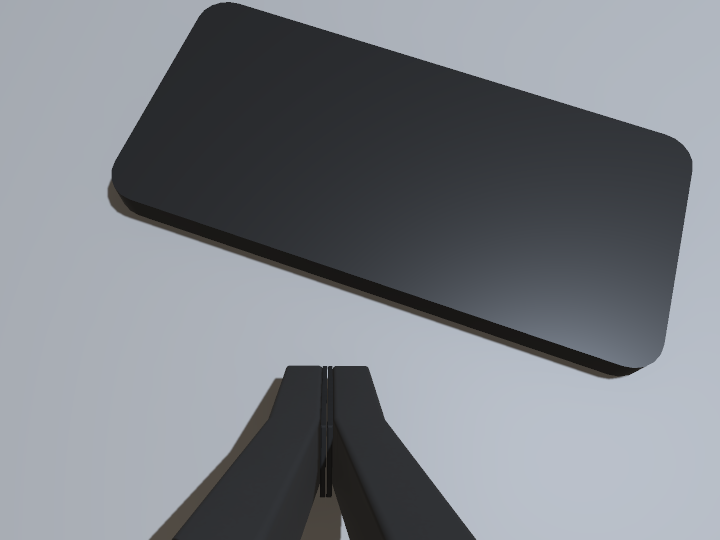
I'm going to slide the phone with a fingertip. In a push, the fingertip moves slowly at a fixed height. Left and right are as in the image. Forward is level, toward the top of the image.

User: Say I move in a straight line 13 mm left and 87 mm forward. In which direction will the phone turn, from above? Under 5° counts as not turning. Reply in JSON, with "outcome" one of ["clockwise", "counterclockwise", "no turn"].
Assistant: {"outcome": "clockwise"}

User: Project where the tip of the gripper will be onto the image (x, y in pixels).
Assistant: (291, 115)

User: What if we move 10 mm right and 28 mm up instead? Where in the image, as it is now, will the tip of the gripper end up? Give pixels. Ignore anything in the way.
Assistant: (373, 371)

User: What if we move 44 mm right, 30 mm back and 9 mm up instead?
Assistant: (516, 522)

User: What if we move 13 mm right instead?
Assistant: (377, 396)
